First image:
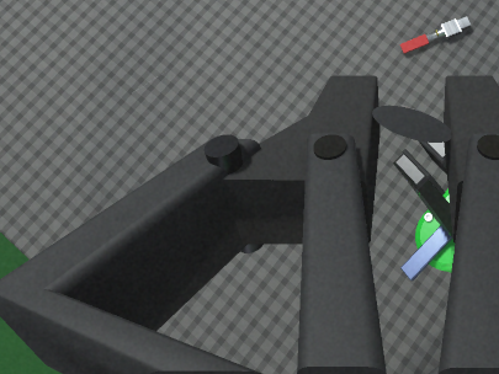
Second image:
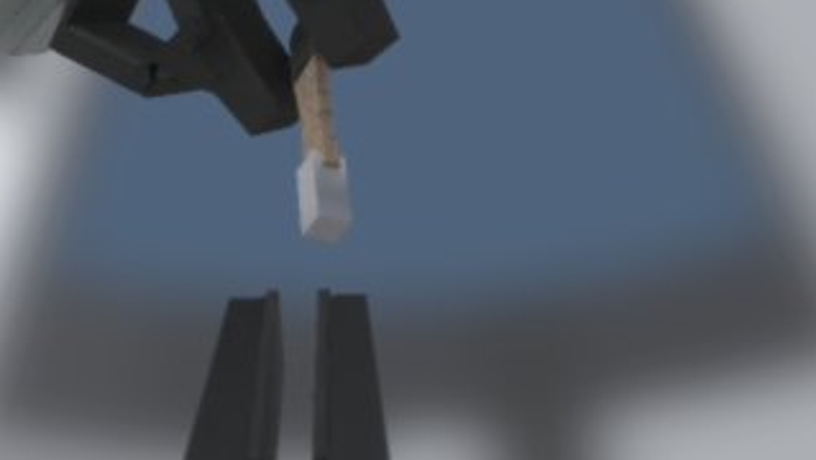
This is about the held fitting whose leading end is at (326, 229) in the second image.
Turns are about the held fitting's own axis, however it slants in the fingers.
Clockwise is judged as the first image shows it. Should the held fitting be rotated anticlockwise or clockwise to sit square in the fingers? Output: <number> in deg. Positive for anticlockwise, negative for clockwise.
+17
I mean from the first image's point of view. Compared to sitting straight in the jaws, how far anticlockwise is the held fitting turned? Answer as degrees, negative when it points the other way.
-17
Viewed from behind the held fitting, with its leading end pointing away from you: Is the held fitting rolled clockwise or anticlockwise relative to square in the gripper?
clockwise
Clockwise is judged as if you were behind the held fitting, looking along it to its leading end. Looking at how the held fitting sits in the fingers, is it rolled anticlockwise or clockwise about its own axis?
clockwise
